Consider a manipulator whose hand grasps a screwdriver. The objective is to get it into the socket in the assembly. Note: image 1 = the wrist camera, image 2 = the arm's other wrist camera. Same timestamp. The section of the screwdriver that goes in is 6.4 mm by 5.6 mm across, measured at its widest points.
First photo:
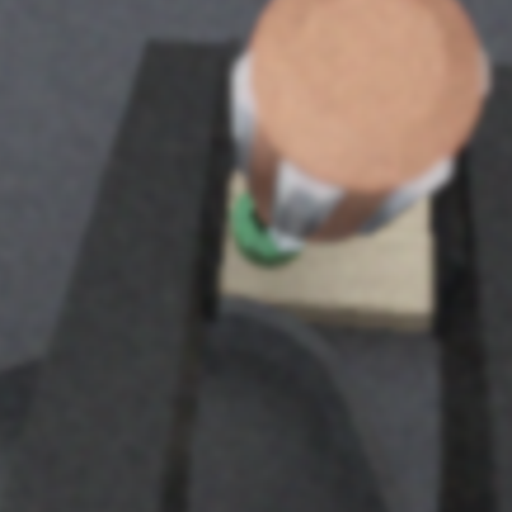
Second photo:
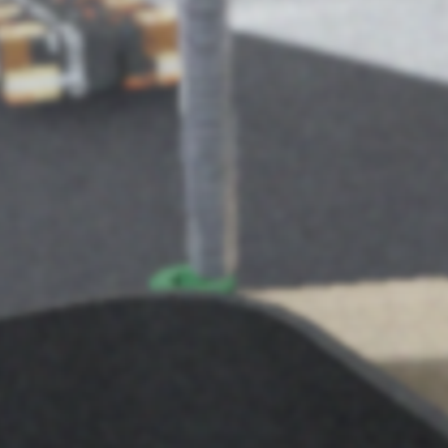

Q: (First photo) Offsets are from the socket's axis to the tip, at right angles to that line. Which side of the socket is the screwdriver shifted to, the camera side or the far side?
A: The camera side, 3 mm.

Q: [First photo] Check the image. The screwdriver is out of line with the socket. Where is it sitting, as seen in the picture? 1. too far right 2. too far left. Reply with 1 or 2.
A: 1

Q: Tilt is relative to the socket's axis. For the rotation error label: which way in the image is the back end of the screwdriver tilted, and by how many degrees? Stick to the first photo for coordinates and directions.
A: Right, 1.9°

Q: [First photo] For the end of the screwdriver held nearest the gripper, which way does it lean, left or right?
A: right

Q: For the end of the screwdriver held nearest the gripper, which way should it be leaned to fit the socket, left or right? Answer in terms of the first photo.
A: left

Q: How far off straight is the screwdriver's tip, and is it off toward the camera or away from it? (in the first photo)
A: 12.5°, away from the camera

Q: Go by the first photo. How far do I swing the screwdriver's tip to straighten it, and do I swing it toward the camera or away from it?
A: 12.5°, toward the camera
